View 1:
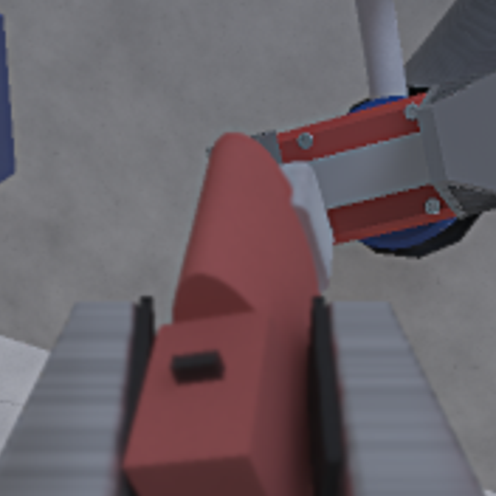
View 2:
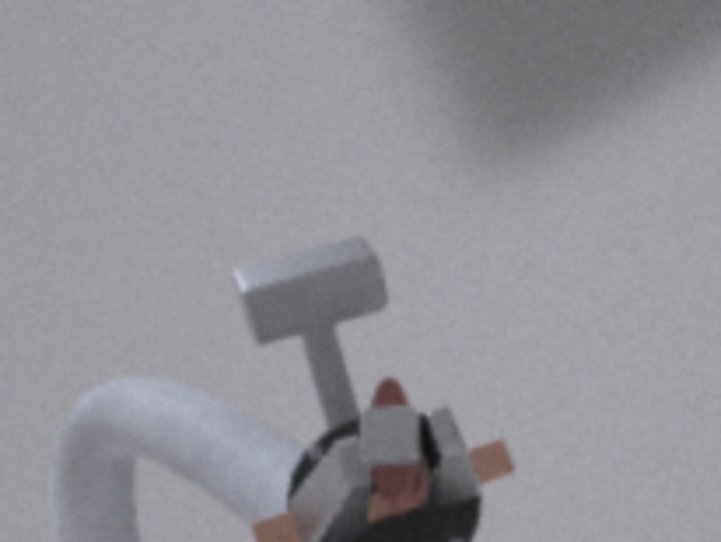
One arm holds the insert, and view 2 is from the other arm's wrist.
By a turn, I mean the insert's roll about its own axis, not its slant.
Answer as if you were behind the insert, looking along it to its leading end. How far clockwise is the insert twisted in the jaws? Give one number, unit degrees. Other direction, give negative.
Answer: -17.3

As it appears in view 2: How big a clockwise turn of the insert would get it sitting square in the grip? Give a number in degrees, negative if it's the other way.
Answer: -17.3
